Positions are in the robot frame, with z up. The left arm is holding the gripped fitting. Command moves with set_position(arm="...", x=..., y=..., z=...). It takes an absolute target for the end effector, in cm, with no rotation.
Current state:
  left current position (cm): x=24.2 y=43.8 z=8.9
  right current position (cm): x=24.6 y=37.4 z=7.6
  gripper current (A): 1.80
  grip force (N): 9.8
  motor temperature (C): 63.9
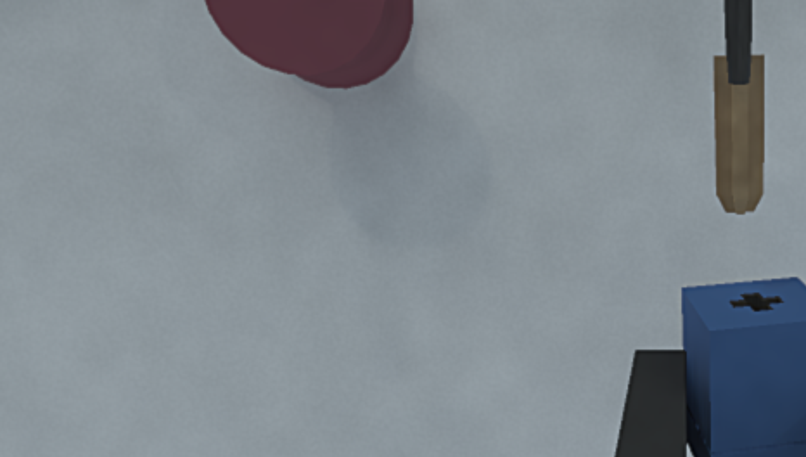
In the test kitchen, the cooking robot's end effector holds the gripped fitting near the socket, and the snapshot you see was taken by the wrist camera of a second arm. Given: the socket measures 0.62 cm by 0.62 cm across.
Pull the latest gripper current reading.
1.80 A
